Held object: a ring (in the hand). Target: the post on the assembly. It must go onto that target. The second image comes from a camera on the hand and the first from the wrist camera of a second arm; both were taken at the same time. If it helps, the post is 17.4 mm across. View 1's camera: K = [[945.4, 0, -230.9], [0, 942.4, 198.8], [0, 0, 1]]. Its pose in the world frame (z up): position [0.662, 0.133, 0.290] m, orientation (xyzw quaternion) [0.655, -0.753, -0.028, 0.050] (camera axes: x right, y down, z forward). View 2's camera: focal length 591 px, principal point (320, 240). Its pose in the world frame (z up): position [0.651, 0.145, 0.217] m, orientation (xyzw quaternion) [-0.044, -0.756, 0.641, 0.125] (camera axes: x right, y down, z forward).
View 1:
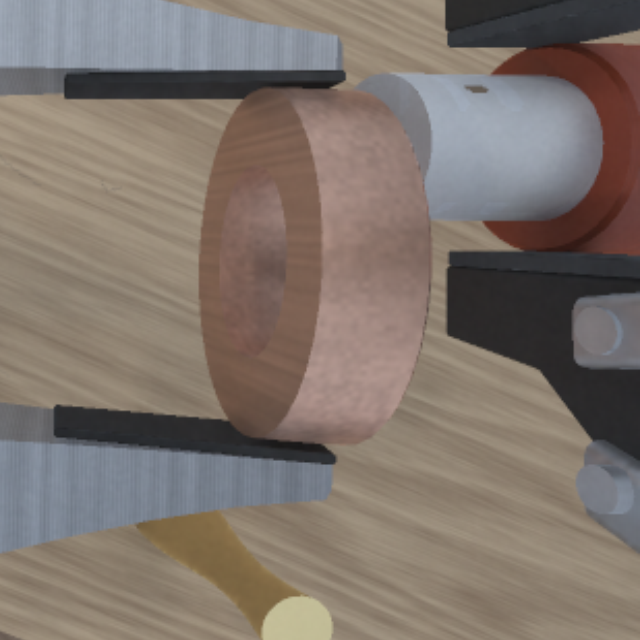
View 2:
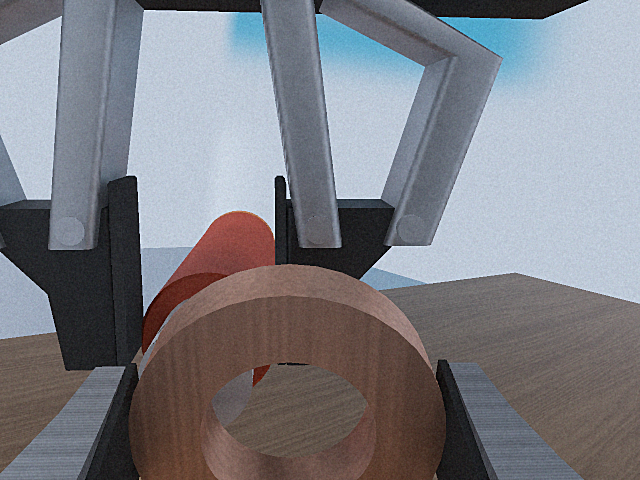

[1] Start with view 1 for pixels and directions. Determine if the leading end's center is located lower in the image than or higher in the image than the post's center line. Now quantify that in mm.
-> lower, 14.2 mm

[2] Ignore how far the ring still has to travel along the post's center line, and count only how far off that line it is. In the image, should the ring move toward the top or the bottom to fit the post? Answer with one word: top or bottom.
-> top

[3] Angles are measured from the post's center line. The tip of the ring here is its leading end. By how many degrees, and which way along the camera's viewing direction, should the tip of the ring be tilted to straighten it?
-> 12° away from the camera

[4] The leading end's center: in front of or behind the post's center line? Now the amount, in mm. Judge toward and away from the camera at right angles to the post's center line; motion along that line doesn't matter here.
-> behind, 0.4 mm

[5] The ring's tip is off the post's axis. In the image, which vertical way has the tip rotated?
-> Down

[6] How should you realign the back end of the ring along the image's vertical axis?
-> Tilt it down

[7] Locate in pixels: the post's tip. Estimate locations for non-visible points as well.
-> (377, 146)

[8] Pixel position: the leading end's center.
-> (339, 265)

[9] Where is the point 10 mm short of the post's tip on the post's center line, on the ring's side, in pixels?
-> (295, 145)

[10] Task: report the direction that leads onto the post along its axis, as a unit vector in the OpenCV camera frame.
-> [1.00, 0.01, 0.04]

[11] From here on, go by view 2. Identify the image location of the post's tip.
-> (195, 380)

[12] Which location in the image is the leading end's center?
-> (289, 393)

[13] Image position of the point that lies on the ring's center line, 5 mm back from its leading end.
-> (289, 415)

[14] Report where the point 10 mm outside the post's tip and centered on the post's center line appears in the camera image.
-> (186, 409)

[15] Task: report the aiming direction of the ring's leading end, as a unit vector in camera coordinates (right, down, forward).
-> [-0.03, -0.35, 0.94]

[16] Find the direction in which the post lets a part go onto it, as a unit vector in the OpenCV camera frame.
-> [-0.08, -0.16, 0.98]

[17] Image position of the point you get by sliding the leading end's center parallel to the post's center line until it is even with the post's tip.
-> (289, 382)

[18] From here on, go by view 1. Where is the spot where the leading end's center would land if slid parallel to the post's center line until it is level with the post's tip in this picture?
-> (374, 266)
